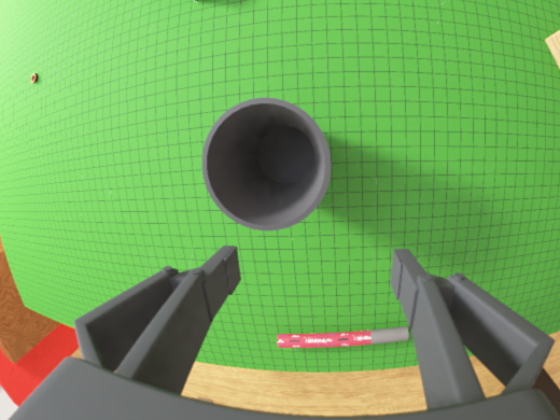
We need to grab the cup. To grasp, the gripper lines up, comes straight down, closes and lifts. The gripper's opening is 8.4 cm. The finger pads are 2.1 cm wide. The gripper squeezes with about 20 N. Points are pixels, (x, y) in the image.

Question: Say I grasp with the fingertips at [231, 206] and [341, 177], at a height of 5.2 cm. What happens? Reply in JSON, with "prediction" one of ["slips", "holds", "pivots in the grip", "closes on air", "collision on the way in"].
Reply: {"prediction": "holds"}
